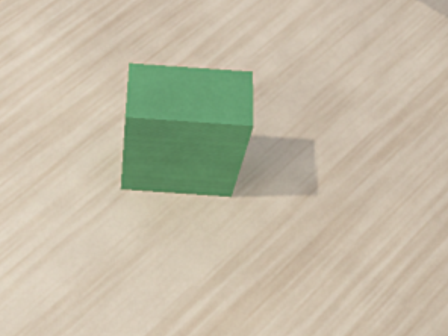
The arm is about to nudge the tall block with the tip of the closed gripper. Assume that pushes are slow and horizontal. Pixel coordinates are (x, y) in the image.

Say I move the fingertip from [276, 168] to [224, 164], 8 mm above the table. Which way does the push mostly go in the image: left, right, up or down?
left

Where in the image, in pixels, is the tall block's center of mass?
[183, 133]

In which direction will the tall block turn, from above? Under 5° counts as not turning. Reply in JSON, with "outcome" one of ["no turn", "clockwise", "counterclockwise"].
{"outcome": "no turn"}
